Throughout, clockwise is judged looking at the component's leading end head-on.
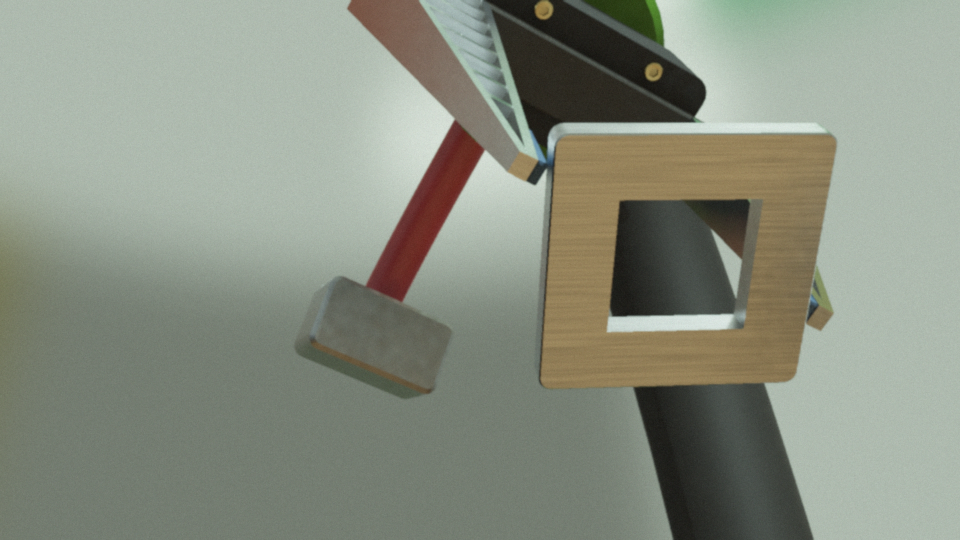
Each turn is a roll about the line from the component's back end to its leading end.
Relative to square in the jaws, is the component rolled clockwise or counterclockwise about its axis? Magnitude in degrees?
Counterclockwise, 28°
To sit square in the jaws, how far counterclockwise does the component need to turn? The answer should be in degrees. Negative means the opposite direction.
-28
